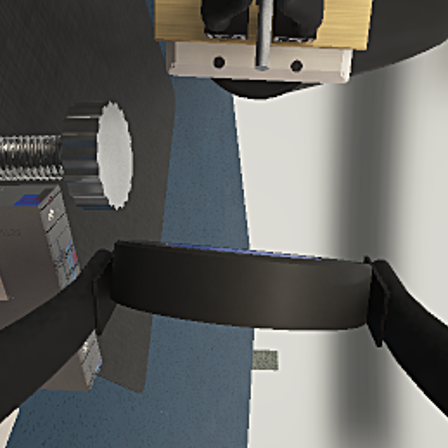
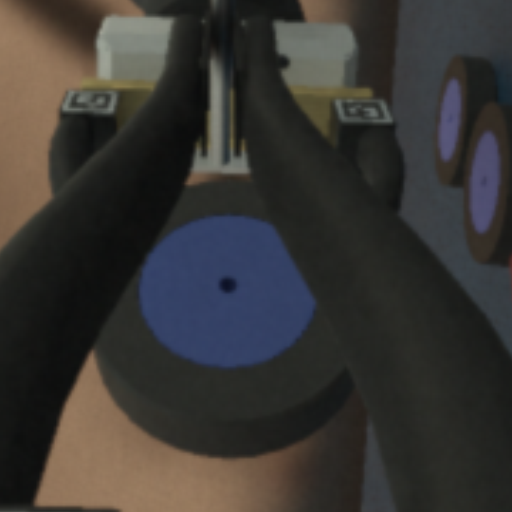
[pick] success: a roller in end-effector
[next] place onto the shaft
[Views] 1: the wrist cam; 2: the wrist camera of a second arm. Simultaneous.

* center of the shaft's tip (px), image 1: (261, 68)
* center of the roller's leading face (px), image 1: (242, 251)
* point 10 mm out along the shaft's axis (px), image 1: (259, 110)
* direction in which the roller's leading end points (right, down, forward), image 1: [0.10, -0.99, -0.06]
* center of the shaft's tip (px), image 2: (220, 158)
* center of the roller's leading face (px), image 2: (227, 284)
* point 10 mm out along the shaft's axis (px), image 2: (219, 196)
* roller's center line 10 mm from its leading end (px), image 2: (228, 313)
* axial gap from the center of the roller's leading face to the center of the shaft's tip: 43.4 mm
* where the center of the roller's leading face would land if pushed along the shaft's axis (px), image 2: (232, 141)
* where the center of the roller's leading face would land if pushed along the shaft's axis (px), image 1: (254, 61)
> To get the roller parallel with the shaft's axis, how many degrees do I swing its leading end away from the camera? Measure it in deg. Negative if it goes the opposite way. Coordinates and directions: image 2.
-3
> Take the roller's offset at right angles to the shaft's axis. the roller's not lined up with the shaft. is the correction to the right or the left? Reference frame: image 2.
to the left
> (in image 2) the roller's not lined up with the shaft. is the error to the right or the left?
to the right
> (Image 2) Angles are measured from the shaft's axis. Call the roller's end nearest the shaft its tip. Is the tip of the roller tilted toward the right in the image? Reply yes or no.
no
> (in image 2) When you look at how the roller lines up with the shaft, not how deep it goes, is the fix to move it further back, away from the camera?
No
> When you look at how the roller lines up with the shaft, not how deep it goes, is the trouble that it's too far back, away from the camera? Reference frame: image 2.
Yes
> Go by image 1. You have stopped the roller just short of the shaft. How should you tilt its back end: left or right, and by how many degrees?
Right, 2°
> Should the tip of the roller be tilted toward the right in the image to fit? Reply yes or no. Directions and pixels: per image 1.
no
